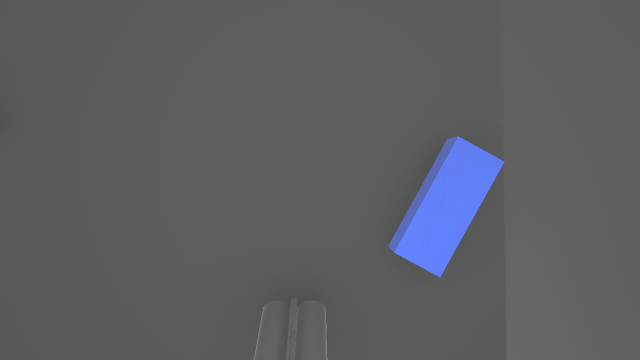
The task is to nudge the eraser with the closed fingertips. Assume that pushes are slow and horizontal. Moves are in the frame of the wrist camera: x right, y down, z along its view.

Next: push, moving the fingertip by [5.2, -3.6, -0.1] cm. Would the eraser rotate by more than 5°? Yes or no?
No

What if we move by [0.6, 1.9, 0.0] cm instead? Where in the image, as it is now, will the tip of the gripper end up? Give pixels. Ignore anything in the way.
[308, 355]

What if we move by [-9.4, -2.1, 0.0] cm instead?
[86, 266]

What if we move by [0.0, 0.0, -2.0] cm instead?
[290, 332]
